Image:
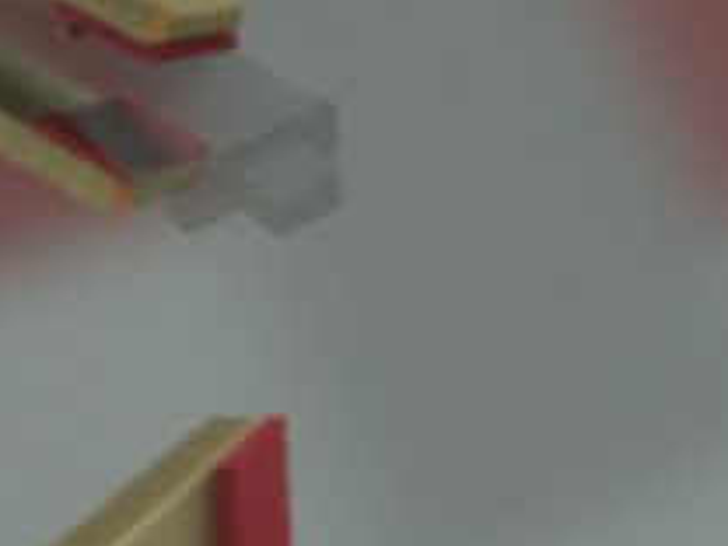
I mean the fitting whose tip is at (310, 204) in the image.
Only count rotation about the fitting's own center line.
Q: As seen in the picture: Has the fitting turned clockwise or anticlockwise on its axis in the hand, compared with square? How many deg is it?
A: 22° anticlockwise
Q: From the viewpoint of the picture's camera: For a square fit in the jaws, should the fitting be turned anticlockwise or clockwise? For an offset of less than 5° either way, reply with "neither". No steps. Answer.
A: Clockwise
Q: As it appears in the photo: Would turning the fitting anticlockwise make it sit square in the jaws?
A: No
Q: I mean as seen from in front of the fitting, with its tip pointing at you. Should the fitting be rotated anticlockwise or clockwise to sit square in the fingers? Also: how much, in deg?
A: 22° clockwise
